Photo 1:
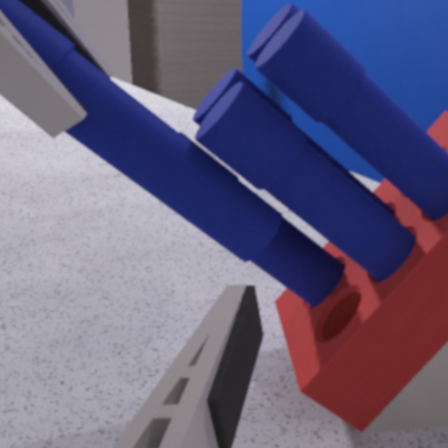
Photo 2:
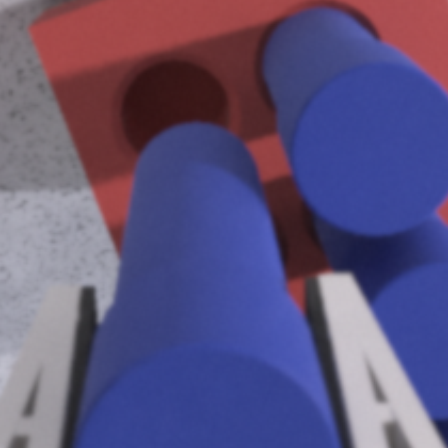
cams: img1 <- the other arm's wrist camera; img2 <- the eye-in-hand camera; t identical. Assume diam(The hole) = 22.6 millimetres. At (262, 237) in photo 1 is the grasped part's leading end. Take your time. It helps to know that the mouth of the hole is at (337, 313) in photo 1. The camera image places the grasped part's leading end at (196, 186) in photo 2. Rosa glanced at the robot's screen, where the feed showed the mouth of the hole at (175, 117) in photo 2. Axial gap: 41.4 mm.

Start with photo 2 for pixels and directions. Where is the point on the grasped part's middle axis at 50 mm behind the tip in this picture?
(199, 272)
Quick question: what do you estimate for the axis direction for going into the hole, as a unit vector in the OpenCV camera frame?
[-0.01, -0.33, 0.94]
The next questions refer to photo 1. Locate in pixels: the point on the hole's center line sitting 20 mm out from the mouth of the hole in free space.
(298, 283)
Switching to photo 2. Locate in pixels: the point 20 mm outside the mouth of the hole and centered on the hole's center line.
(175, 136)
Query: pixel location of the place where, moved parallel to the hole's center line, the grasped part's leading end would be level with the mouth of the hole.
(194, 138)
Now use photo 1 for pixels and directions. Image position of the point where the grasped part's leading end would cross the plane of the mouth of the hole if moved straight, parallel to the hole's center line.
(346, 300)
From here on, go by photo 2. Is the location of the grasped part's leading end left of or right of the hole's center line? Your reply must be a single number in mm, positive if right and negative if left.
+4
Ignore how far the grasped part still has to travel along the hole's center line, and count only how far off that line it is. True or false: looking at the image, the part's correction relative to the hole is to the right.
False
